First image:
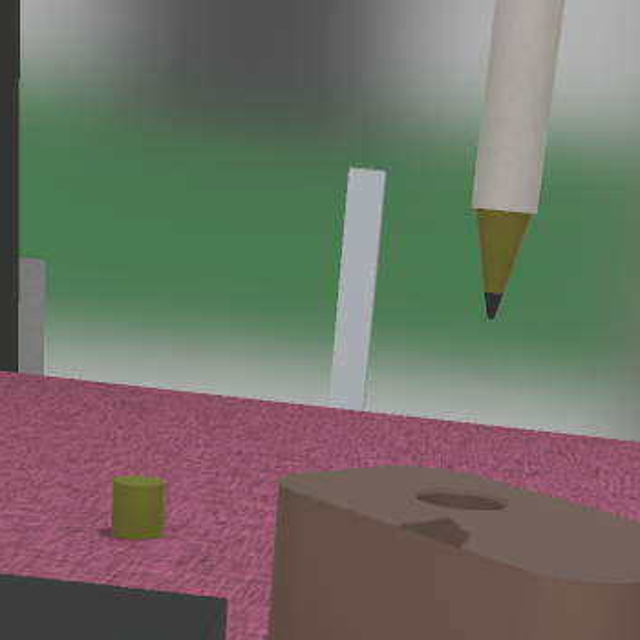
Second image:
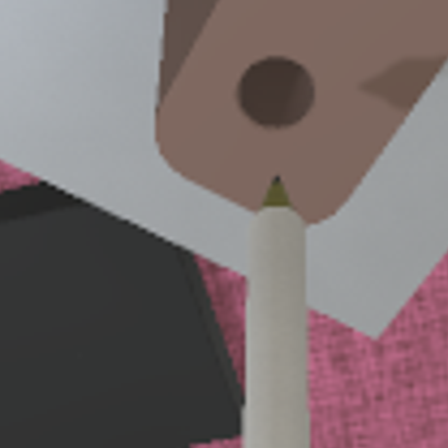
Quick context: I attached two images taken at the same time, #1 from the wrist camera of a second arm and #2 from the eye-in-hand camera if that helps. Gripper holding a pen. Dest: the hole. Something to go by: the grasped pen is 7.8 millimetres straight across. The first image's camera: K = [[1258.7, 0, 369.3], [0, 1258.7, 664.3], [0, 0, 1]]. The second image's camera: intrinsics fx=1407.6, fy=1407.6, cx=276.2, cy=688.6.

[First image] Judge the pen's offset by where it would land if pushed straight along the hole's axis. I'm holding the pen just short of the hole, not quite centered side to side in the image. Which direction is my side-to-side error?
Rightward.
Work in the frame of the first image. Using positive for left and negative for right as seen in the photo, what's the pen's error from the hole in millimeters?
-0.9 mm
